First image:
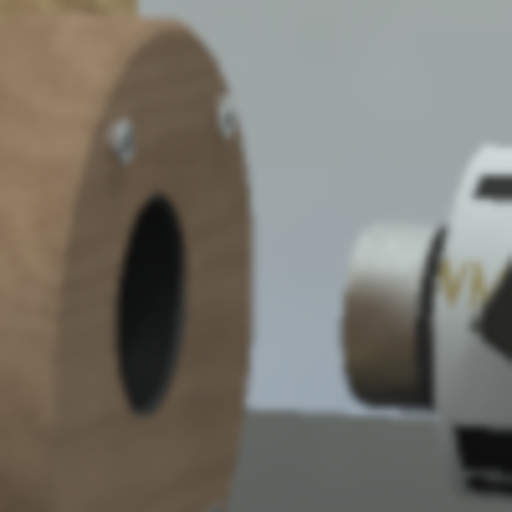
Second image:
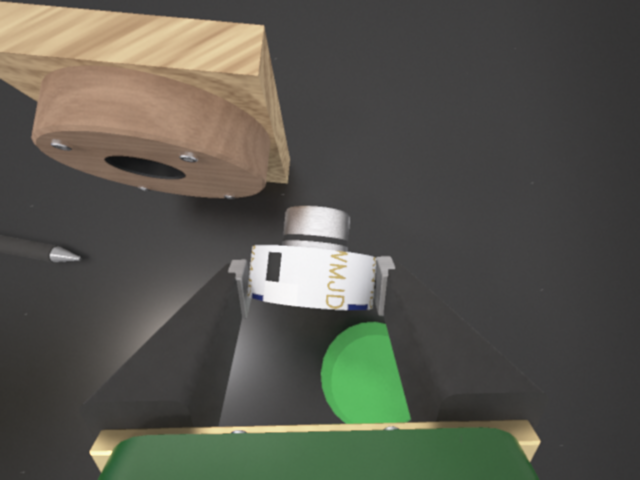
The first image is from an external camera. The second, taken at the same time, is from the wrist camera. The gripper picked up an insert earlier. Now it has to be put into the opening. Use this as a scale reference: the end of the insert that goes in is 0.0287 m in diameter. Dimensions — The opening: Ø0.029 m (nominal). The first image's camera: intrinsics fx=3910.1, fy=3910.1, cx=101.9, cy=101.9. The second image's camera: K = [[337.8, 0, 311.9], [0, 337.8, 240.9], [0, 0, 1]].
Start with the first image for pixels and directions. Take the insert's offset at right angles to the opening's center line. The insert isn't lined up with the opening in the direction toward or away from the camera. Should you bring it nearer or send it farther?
Nearer

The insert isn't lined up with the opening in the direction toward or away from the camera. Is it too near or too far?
Too far

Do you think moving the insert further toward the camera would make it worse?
No
